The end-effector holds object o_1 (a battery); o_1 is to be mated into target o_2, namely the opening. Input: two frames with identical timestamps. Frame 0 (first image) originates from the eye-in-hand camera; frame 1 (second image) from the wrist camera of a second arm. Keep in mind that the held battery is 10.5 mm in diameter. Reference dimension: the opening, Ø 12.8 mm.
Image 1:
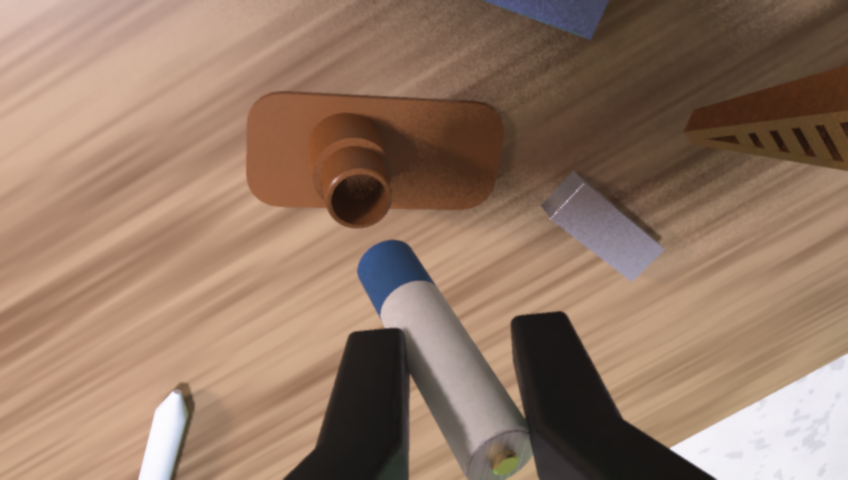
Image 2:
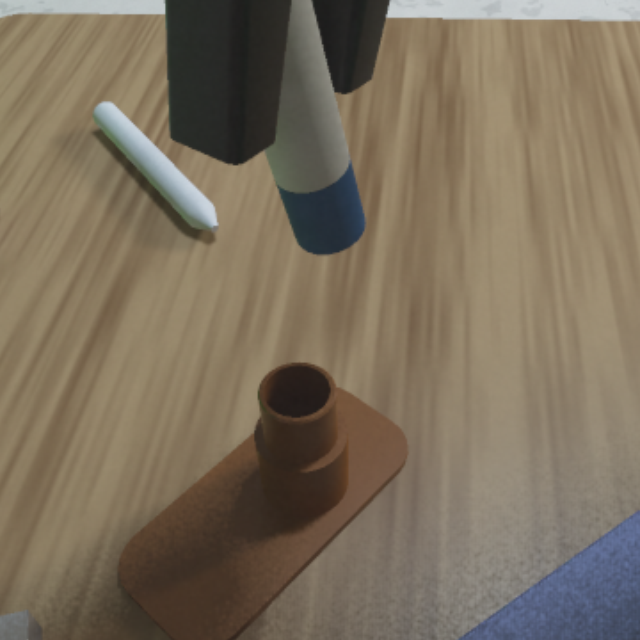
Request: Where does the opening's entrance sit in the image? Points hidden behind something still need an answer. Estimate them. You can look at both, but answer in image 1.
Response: (359, 199)

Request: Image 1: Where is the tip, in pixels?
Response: (385, 264)

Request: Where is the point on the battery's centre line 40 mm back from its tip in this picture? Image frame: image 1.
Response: (488, 435)

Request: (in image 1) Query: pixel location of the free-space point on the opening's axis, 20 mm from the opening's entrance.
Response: (371, 243)

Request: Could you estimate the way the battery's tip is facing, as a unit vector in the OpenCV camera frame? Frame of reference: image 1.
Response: [-0.38, -0.54, 0.75]

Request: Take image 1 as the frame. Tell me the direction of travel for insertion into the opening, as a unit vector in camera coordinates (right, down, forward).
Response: [-0.20, -0.49, 0.85]

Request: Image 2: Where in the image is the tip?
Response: (330, 229)

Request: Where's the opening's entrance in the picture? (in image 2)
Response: (297, 390)

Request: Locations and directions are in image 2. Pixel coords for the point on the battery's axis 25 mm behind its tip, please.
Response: (286, 84)

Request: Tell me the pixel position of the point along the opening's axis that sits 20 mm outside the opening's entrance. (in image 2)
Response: (290, 317)

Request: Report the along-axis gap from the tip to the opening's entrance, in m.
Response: 0.0429 m

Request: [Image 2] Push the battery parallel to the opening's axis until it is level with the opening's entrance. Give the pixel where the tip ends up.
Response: (336, 409)

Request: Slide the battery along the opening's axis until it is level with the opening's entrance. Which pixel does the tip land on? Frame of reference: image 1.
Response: (355, 164)

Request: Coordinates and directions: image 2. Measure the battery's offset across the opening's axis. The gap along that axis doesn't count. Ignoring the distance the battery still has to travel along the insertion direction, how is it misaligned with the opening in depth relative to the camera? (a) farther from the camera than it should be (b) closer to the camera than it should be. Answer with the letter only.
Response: b

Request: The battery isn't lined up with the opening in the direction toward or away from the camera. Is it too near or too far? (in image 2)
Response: Too near

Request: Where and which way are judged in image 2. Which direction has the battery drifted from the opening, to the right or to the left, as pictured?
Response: It has drifted to the right.

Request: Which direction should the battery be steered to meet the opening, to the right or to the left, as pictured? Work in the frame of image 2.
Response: It should be steered to the left.

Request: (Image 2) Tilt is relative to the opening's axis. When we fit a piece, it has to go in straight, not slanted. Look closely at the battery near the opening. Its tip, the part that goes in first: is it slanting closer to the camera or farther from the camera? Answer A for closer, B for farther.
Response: B

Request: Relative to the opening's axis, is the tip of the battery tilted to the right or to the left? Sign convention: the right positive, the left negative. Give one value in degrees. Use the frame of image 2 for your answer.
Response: 11

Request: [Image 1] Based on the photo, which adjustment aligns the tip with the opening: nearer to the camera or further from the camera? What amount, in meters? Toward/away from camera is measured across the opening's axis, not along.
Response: further, 0.0087 m
